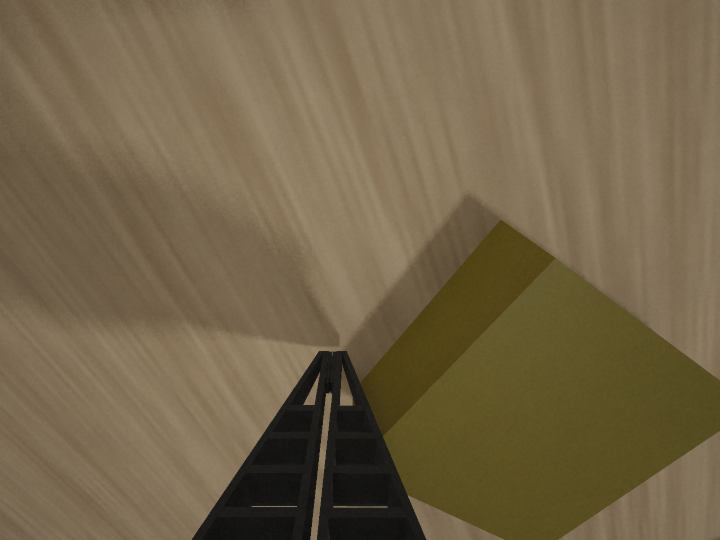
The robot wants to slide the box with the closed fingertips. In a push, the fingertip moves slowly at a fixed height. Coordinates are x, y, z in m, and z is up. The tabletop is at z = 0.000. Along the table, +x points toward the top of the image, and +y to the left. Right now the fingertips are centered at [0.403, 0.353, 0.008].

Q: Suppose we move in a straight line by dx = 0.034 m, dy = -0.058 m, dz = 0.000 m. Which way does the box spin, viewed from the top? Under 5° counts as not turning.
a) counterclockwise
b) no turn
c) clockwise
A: c

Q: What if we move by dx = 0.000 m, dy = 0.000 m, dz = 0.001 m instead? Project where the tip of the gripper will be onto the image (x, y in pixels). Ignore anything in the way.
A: [332, 358]
